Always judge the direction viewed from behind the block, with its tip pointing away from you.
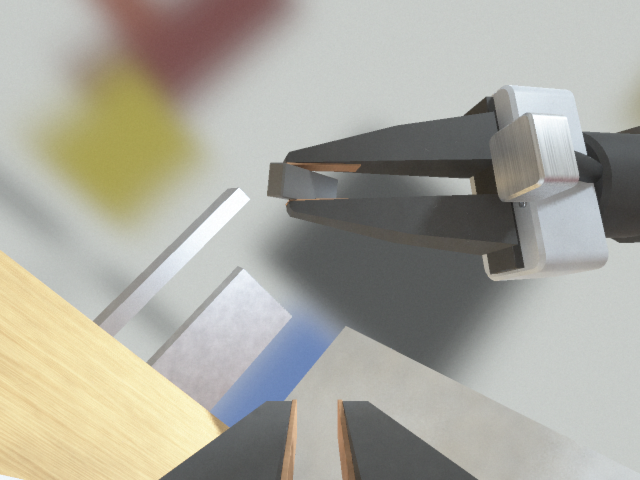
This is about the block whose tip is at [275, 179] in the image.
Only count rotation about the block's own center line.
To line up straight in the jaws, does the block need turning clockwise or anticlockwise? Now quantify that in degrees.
16° clockwise

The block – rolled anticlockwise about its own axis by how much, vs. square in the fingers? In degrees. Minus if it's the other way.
16
